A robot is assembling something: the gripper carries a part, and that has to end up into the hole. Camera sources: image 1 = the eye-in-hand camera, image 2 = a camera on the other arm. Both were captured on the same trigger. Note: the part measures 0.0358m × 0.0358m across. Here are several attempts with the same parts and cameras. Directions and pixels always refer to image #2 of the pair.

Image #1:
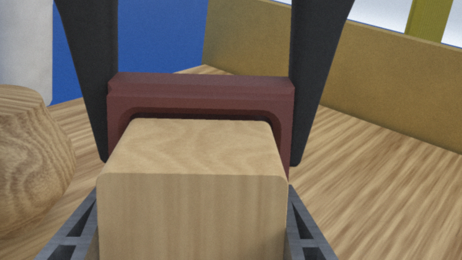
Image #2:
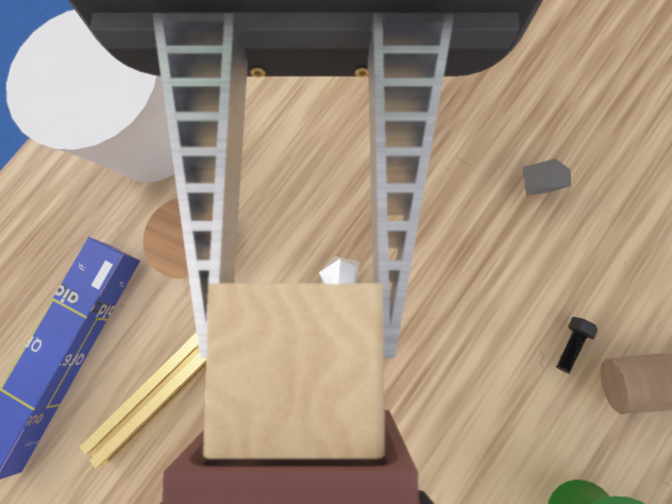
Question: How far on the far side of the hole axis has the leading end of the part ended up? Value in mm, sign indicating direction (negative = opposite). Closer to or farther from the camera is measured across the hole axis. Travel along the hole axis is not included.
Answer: 0.0
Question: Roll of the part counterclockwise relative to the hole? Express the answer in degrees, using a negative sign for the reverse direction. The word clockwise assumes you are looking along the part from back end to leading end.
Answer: 0.0
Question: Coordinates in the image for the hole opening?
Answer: (299, 434)
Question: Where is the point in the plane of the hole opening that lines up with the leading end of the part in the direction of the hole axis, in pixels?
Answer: (299, 434)

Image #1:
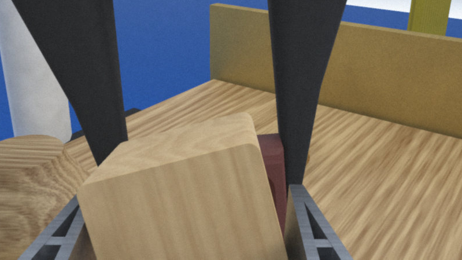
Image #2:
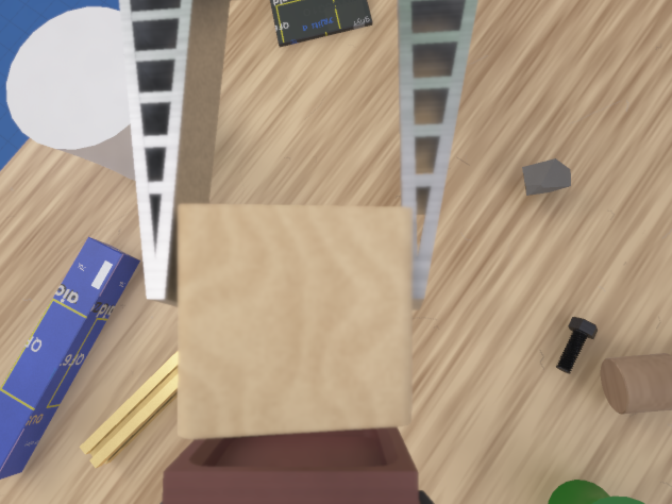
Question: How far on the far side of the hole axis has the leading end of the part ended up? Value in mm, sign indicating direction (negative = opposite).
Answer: -22.9
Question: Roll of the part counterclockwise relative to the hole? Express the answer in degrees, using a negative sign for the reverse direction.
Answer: +9.2
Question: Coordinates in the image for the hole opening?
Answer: (299, 434)
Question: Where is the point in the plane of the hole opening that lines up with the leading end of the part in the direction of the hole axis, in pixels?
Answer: (291, 471)

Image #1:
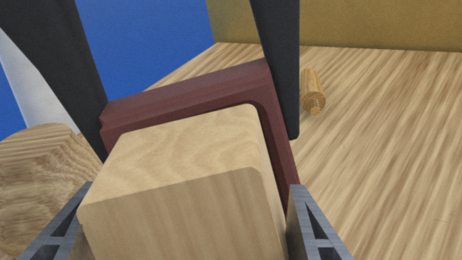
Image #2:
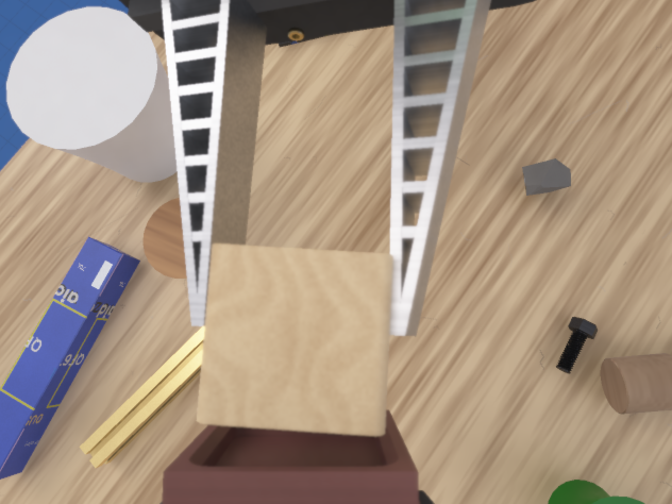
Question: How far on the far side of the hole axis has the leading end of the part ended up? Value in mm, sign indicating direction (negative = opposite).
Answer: -4.9
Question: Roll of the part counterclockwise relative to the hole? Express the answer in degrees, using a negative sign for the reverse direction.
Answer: -1.2
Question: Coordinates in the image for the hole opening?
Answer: (299, 434)
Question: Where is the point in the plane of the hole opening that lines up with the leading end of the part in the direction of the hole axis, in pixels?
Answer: (297, 440)

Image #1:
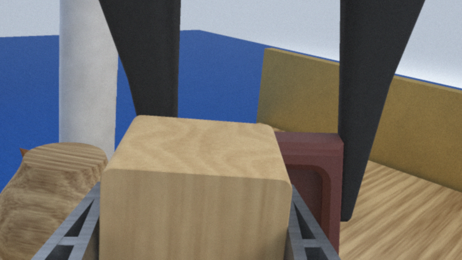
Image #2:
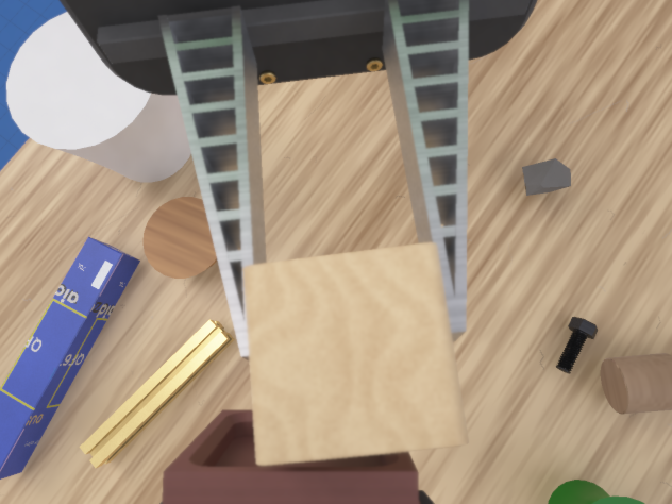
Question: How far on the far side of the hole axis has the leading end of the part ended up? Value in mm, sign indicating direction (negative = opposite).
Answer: -15.6
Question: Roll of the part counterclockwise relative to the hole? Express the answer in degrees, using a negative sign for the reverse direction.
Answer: -4.7
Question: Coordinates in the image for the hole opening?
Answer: (299, 434)
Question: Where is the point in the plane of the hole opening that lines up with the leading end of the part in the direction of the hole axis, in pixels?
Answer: (364, 457)

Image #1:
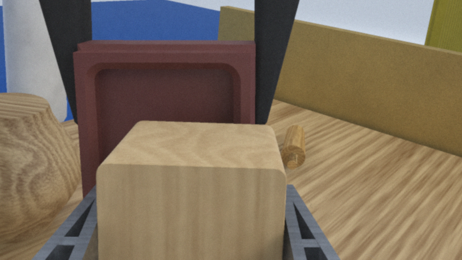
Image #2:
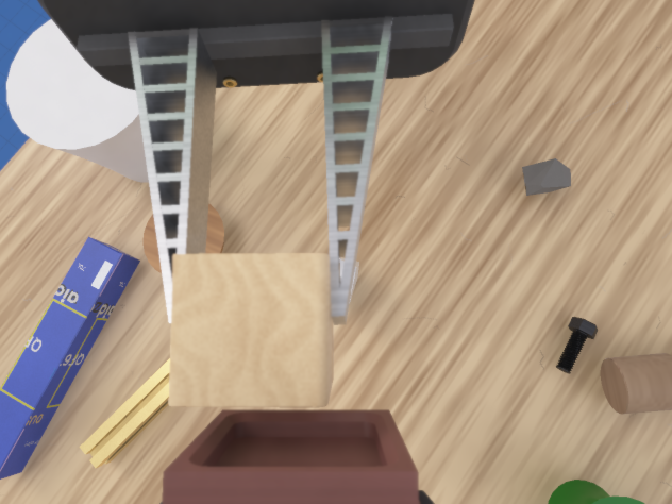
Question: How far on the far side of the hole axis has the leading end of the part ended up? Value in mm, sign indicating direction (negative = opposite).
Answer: +12.7
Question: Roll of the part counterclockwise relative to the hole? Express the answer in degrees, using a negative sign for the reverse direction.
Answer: -2.0
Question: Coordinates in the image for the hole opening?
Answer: (299, 434)
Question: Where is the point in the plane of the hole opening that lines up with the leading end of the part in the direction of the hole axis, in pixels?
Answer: (260, 421)

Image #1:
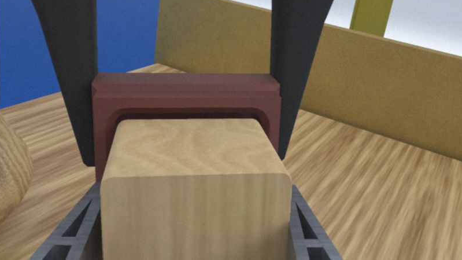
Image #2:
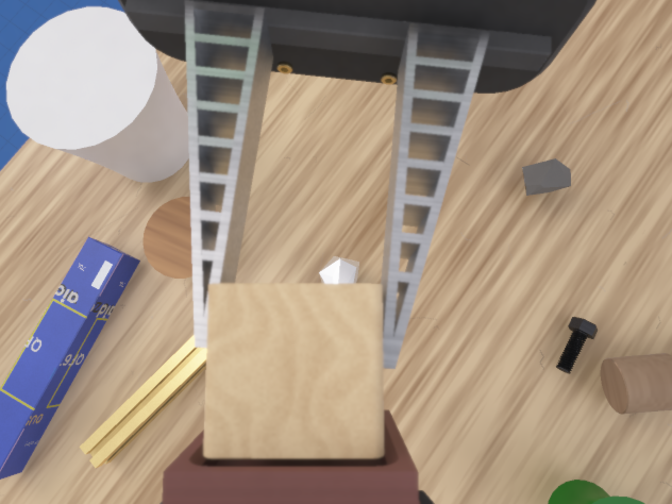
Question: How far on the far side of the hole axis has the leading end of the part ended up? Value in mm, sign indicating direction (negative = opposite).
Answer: +0.1
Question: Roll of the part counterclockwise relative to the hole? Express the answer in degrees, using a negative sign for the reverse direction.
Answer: 0.0
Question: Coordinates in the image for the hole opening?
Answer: (299, 434)
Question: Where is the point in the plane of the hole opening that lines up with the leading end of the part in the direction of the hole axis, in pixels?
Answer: (299, 434)
